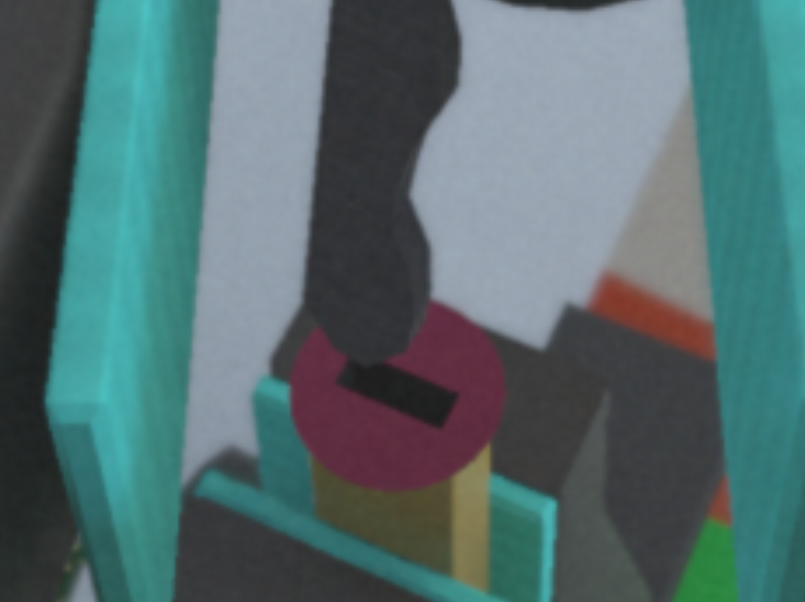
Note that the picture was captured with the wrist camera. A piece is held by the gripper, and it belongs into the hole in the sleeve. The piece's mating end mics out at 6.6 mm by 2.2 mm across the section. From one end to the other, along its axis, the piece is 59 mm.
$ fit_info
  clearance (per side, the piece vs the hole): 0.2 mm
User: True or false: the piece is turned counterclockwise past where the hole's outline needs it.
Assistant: False

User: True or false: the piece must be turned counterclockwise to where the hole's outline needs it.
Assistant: True

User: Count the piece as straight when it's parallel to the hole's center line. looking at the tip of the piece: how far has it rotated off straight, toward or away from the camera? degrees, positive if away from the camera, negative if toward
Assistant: -3°

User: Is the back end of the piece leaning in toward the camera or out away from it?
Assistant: away

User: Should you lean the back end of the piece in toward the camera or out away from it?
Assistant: toward

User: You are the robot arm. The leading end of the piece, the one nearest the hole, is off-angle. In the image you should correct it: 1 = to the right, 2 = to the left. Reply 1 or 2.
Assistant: 1

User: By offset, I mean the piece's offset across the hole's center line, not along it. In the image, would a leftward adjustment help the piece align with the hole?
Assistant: No

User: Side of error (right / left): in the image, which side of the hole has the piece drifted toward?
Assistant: Left

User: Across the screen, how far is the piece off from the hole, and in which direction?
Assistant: 1.9 mm to the left

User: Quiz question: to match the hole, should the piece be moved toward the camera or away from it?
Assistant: Away from it

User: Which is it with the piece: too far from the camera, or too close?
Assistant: Too close to the camera, 3.5 mm.
